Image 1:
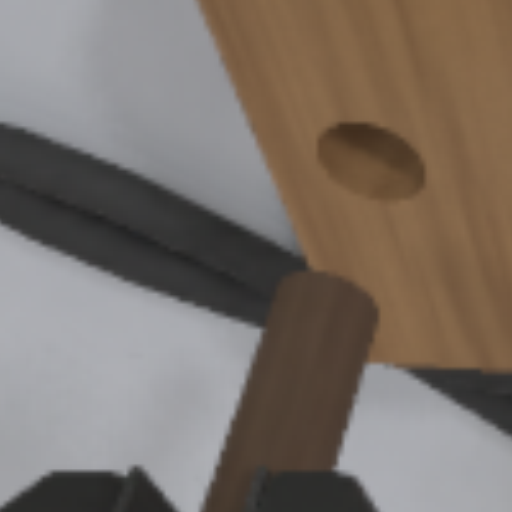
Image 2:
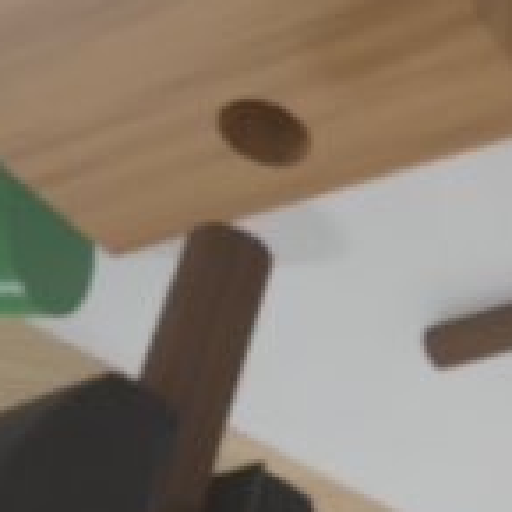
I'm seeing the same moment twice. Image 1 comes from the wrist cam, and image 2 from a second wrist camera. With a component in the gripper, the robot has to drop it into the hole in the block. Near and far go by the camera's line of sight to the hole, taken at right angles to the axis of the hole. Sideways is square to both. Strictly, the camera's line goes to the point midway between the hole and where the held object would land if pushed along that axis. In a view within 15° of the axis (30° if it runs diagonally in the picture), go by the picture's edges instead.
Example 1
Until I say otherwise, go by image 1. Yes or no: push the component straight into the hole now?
Yes. It's lined up and straight, so push it straight in.
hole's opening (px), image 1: (371, 163)
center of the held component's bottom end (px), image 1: (329, 304)
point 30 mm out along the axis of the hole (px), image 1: (293, 410)
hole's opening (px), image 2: (264, 133)
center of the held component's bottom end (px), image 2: (230, 252)
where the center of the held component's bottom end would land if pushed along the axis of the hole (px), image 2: (267, 133)
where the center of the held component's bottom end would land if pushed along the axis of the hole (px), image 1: (372, 166)
